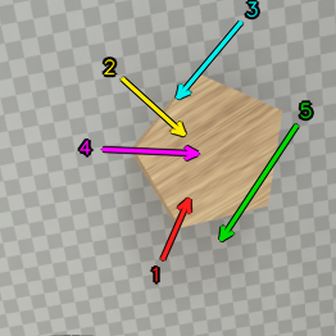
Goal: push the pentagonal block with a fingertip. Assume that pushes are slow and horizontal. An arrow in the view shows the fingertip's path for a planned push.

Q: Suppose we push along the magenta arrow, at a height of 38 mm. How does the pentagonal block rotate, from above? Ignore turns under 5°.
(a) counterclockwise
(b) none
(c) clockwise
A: b
